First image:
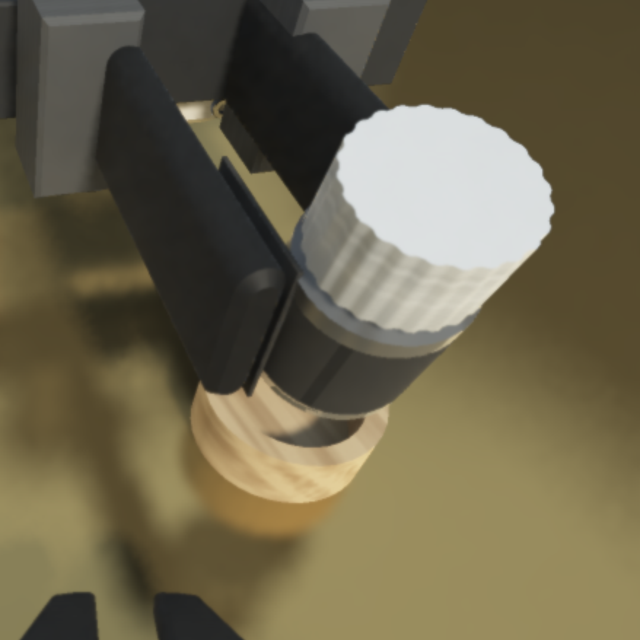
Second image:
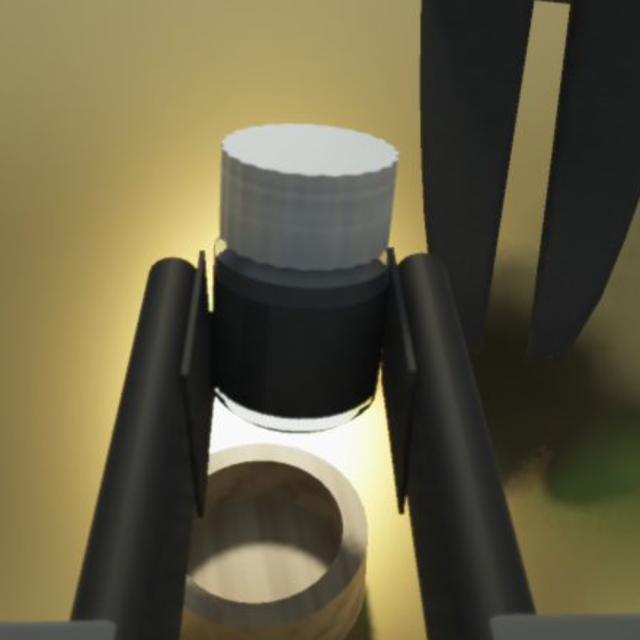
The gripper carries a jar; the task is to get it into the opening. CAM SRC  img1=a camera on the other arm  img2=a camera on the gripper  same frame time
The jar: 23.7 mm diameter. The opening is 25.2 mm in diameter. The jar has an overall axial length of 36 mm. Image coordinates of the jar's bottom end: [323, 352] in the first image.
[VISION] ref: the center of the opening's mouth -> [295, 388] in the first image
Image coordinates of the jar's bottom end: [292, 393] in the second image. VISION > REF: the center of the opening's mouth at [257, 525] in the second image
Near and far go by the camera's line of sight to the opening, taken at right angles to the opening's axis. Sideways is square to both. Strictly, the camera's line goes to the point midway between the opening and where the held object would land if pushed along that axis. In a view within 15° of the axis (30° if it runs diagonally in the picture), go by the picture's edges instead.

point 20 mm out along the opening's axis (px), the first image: [334, 308]
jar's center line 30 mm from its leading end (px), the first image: [415, 222]
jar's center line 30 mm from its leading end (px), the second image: [306, 195]
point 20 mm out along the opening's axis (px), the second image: [252, 429]
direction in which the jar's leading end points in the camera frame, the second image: [-0.06, 0.93, 0.37]
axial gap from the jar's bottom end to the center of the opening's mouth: 19.2 mm
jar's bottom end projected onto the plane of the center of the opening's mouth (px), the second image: [294, 484]
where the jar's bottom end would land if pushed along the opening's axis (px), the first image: [285, 427]
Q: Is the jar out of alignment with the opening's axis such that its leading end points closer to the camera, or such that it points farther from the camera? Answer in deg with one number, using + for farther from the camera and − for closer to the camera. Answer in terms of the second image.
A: -11
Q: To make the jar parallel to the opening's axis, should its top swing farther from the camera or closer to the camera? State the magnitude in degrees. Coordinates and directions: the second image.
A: closer, 11°
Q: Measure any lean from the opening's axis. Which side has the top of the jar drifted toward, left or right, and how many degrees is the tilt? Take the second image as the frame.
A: Right, 5°
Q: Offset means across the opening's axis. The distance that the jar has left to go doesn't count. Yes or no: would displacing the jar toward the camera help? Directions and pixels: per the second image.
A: Yes
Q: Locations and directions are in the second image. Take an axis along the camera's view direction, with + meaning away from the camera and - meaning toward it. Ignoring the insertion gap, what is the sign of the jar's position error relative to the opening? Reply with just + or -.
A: +
